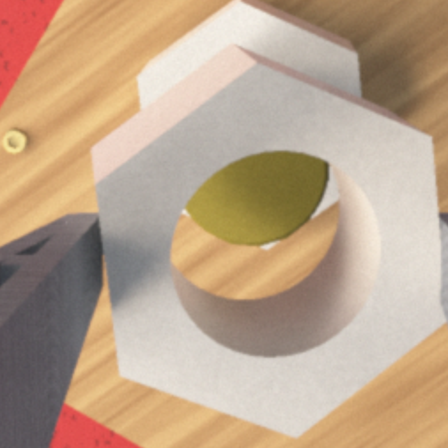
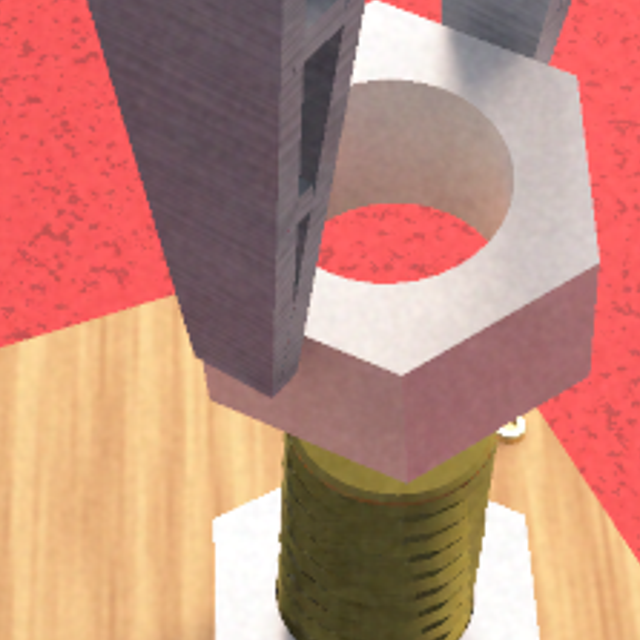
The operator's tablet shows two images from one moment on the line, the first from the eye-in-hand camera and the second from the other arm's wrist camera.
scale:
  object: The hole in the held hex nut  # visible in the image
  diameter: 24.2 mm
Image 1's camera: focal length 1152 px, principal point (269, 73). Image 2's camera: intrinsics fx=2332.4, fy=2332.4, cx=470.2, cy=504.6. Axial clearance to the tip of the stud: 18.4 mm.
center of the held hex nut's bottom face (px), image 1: (249, 210)
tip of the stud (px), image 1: (250, 170)
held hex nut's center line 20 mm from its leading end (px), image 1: (276, 254)
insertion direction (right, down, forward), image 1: [0.00, -0.14, 0.99]
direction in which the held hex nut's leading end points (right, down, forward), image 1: [-0.17, -0.13, 0.98]
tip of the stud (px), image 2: (392, 415)
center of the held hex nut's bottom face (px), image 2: (394, 298)
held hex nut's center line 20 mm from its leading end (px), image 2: (388, 181)
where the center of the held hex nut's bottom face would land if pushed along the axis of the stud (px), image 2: (383, 411)
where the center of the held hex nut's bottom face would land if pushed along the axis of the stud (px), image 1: (251, 177)
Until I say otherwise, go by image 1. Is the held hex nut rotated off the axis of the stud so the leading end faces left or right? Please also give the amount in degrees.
left, 9.9°
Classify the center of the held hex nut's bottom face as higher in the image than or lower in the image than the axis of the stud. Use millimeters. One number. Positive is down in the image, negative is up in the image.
1.1
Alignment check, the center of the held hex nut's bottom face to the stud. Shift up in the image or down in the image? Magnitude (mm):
up, 1.1 mm
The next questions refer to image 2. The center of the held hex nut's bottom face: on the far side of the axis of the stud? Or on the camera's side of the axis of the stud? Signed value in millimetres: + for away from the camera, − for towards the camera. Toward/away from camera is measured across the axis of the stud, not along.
0.5
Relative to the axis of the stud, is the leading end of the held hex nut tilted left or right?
right
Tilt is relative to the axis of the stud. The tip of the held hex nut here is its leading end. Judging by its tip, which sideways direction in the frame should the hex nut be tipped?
Left
